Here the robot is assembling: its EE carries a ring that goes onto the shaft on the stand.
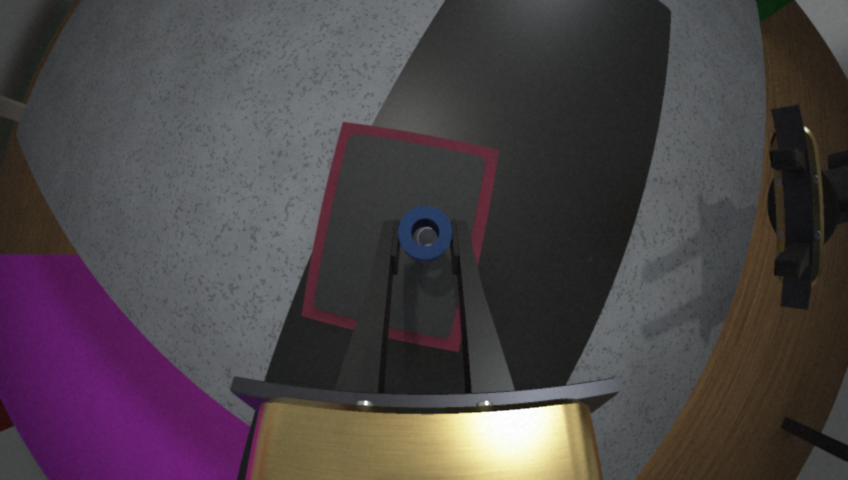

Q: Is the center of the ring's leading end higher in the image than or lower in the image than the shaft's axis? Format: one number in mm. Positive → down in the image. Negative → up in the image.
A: 1
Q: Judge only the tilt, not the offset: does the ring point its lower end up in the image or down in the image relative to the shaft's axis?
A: down
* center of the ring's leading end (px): [425, 238]
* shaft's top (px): [428, 238]
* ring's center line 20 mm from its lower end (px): [425, 232]
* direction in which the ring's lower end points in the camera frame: [0.00, 0.14, 0.99]
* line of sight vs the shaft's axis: 2 degrees
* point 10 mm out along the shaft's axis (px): [428, 237]
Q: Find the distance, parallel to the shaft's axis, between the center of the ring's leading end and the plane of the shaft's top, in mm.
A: Unclear when looking along the axis: about 1 to 20 mm. A look from the side would settle it.
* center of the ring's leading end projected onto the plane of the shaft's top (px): [425, 239]
